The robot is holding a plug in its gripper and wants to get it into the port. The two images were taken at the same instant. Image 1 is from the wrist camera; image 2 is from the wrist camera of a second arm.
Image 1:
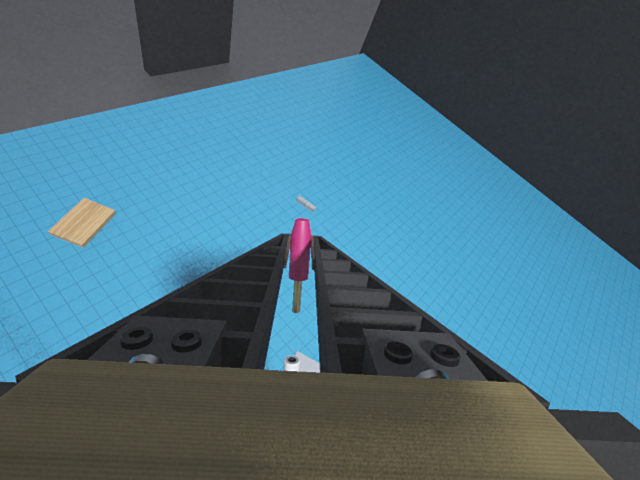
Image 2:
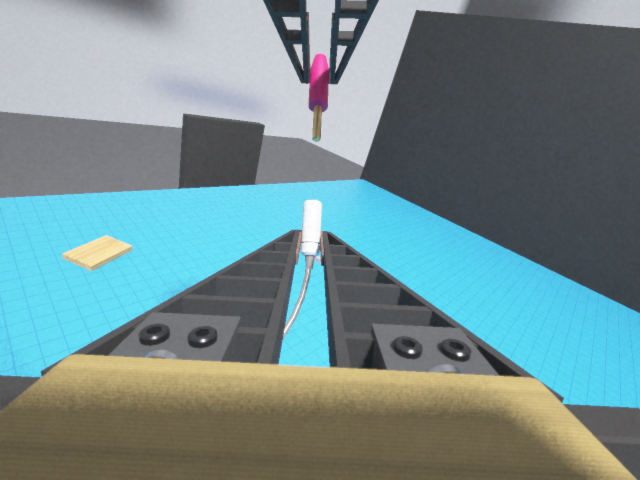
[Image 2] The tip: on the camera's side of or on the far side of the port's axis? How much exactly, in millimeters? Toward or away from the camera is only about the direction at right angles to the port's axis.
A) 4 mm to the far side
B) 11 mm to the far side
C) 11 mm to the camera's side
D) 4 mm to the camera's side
D
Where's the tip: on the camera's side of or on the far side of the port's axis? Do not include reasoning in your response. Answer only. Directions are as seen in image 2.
Camera's side
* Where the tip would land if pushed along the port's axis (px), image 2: (313, 199)
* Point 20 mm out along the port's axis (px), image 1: (294, 325)
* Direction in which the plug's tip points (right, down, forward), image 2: [-0.05, 0.97, -0.23]
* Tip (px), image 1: (296, 312)
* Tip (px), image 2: (316, 140)
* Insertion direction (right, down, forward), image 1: [-0.08, 0.96, 0.26]
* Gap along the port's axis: 30 mm
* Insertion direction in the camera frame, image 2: [-0.05, 0.97, -0.23]
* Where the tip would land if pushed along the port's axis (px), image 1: (292, 364)
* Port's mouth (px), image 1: (292, 359)
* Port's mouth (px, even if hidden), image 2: (312, 202)
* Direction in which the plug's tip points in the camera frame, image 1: [-0.07, 0.96, 0.26]
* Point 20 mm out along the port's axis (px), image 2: (314, 162)
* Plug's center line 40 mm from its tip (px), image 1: (301, 232)
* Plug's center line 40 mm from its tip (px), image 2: (319, 68)
